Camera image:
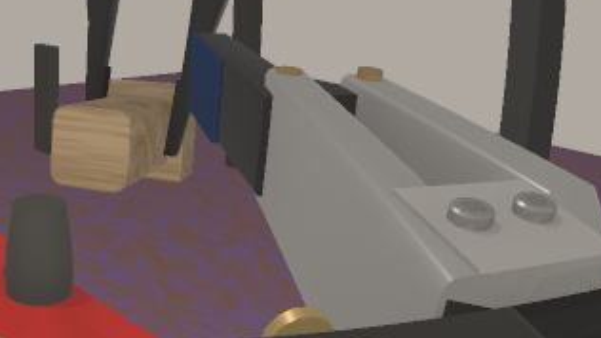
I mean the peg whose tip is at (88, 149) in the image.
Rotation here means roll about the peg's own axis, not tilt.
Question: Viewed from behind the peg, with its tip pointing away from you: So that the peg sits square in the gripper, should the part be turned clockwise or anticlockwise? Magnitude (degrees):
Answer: 6° anticlockwise
